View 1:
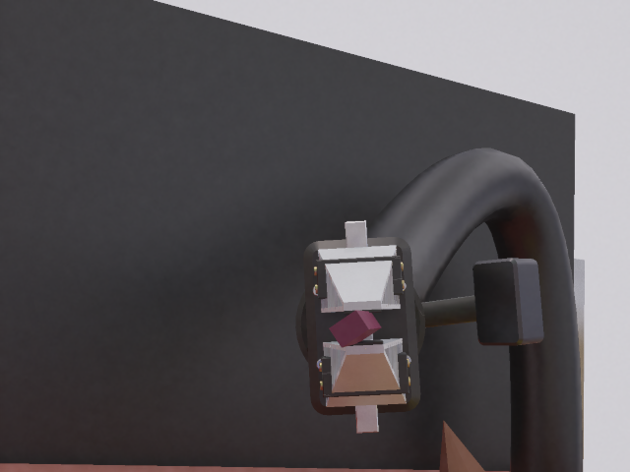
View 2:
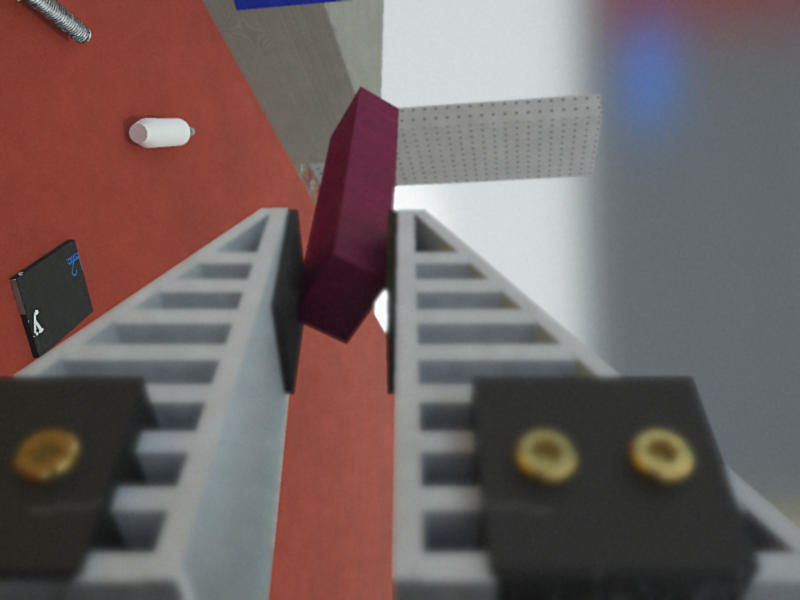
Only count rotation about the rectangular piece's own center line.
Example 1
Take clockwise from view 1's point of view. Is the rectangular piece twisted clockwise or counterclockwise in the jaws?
counterclockwise
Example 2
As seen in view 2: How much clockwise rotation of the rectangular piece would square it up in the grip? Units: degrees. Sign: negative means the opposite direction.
-31
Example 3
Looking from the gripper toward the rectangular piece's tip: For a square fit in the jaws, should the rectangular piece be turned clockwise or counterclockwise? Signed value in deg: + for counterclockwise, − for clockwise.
31
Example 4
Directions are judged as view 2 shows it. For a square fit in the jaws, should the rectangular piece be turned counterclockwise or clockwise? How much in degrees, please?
31° counterclockwise
